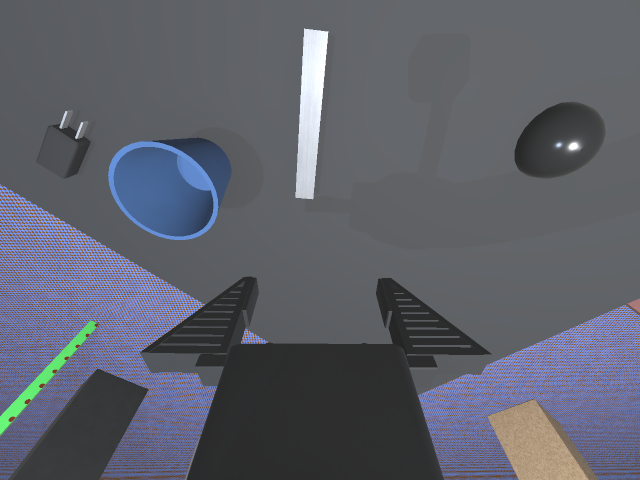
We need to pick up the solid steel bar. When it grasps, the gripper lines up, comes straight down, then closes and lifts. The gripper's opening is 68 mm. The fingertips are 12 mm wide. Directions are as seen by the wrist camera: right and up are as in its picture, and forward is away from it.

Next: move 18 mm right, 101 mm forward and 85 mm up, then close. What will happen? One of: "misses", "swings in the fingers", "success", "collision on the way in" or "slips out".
collision on the way in
